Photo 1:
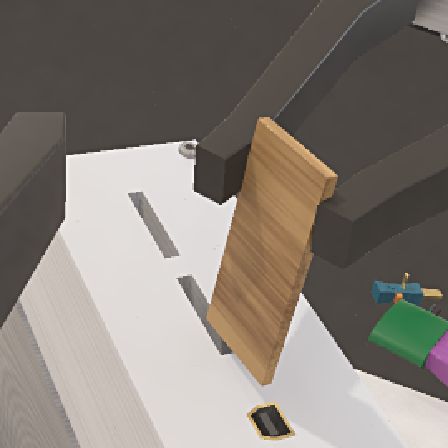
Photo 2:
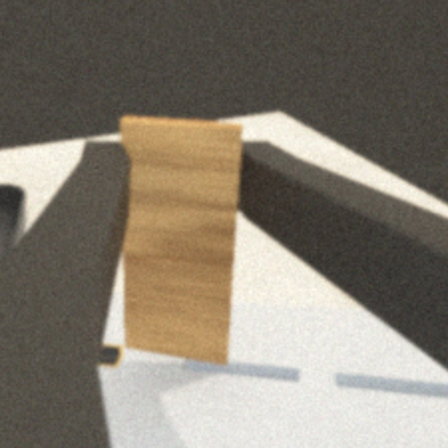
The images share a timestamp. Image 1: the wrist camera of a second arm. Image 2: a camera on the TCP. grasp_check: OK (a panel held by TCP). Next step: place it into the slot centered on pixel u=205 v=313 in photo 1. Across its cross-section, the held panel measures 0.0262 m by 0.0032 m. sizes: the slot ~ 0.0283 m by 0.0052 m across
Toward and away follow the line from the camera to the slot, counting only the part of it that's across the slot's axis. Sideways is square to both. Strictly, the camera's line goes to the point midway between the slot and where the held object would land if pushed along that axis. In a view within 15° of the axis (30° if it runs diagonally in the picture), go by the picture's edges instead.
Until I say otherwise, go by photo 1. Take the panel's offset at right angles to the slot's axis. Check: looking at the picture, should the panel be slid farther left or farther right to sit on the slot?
Farther left

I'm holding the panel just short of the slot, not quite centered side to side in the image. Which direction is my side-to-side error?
Rightward.

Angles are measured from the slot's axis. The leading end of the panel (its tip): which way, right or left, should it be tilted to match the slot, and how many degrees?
Left, 5°

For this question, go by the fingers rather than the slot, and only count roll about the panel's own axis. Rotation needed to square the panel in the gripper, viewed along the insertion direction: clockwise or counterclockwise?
Counterclockwise

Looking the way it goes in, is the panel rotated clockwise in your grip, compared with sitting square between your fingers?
Yes

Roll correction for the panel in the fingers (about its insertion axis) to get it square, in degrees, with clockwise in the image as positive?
-20°

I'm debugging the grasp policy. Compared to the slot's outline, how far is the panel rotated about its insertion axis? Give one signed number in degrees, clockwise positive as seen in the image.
-4°

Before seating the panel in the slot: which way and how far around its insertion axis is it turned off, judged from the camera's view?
counterclockwise 4°

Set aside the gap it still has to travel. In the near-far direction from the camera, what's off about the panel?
It's too near the camera.

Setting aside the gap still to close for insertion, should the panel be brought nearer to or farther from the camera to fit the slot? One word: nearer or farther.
farther

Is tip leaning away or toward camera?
toward

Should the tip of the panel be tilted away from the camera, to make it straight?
Yes

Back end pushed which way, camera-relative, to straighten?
Toward the camera.
